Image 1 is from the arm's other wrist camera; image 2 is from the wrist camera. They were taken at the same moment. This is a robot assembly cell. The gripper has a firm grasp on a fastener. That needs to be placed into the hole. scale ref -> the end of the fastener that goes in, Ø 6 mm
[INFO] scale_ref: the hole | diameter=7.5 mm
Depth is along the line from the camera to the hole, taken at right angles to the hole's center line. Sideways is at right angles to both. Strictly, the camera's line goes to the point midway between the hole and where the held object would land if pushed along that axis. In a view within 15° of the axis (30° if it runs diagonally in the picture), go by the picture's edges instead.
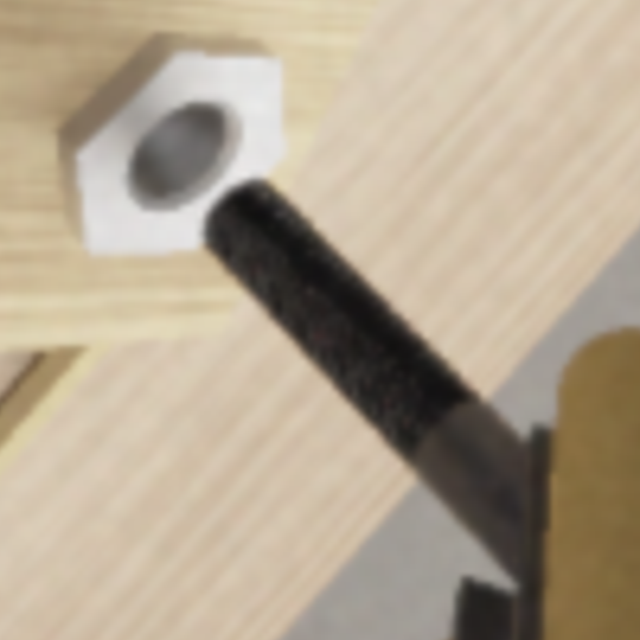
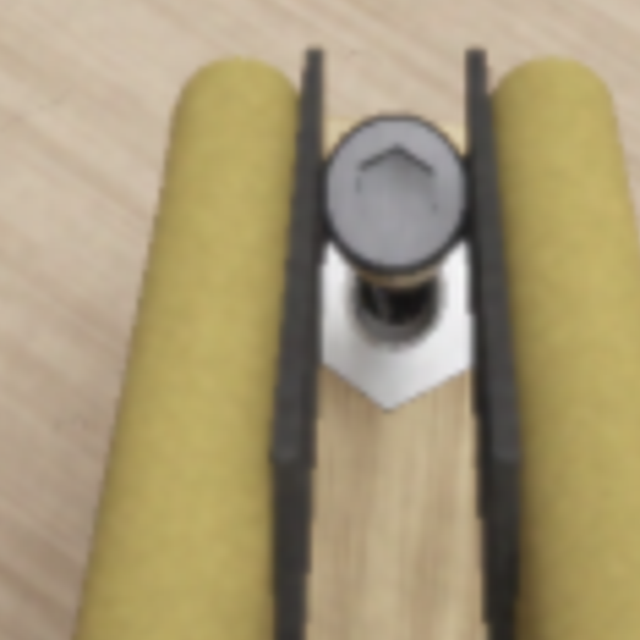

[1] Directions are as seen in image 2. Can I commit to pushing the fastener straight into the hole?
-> Yes. It's lined up and straight, so push it straight in.
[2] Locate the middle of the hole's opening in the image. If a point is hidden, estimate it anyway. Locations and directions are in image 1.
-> (185, 155)
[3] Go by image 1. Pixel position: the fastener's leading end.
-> (237, 213)
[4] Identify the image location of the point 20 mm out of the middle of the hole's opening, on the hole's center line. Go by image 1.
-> (362, 339)
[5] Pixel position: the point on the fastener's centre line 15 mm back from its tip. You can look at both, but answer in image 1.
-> (374, 357)
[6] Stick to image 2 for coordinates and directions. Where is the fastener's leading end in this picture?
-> (395, 286)
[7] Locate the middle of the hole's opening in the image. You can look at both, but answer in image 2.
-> (395, 293)
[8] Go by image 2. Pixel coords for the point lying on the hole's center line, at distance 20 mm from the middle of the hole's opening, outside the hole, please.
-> (394, 257)
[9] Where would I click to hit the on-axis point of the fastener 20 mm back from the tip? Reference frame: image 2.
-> (395, 249)
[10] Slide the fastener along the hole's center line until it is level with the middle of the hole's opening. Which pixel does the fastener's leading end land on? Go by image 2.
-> (395, 296)
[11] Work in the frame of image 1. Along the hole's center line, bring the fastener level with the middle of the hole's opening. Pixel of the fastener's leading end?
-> (182, 156)
